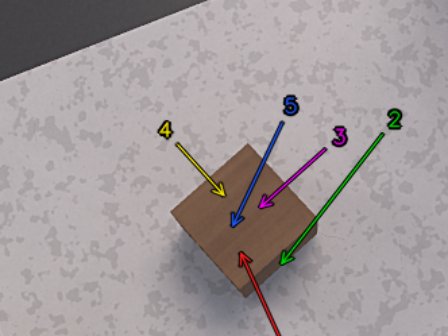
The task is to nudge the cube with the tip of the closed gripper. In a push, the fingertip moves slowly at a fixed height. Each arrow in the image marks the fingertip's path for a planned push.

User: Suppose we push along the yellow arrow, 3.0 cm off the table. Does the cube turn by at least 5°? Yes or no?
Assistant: No
